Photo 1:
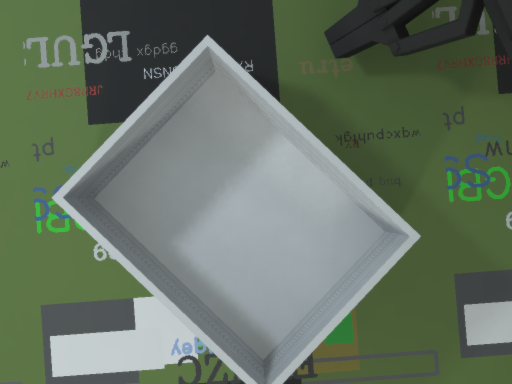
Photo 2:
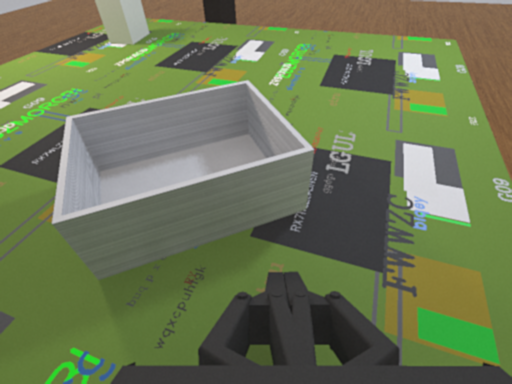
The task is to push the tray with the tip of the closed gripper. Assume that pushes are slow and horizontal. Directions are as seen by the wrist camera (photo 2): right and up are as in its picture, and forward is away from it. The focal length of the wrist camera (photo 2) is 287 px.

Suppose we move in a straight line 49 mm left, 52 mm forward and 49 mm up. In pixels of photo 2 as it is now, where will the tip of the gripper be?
(210, 198)

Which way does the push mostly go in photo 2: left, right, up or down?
up

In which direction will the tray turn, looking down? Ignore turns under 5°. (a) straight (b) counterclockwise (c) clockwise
a
